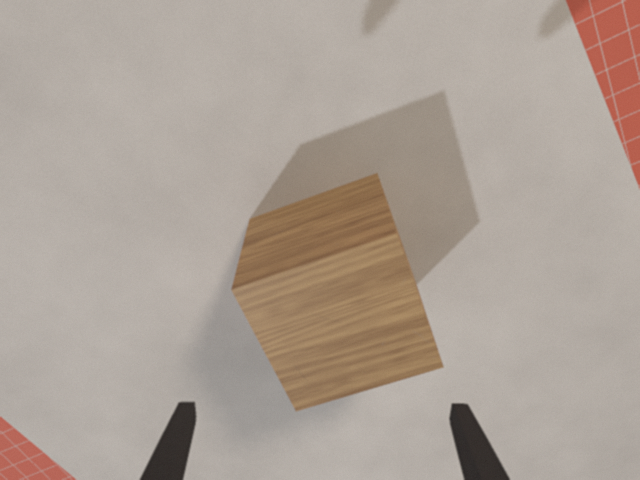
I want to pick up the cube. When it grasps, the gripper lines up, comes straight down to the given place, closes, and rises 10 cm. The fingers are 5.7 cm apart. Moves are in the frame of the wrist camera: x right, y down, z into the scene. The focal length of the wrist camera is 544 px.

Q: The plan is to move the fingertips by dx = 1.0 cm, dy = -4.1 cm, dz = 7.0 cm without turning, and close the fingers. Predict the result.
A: It slips out as the fingers close.

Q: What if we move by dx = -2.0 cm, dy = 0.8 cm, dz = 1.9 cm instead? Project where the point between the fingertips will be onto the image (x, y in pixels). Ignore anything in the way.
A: (244, 419)

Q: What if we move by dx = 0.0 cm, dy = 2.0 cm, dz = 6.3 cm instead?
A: (322, 411)
